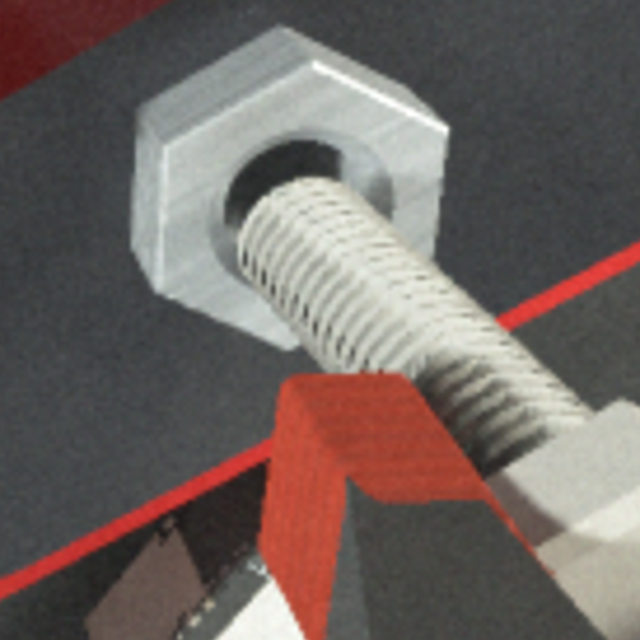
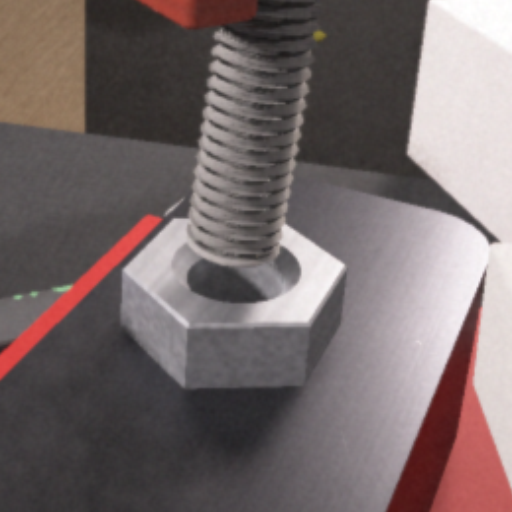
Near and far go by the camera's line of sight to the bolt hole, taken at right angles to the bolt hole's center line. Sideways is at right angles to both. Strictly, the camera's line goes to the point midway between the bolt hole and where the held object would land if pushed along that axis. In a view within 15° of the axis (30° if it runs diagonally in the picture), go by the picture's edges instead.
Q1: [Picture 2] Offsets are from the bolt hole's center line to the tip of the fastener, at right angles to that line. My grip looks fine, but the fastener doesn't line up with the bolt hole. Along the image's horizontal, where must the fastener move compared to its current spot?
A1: To the right of it.
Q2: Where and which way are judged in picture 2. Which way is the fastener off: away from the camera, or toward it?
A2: toward
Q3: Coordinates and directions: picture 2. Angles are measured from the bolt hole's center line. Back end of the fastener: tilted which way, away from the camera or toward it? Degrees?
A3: Away from the camera, 4°
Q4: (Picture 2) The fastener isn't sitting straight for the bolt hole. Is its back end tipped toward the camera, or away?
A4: Away
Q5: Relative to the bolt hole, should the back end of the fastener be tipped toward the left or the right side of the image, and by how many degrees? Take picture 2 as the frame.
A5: Toward the left side, 5 degrees
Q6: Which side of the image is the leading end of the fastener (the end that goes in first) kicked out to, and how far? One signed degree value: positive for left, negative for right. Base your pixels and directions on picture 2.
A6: 5°
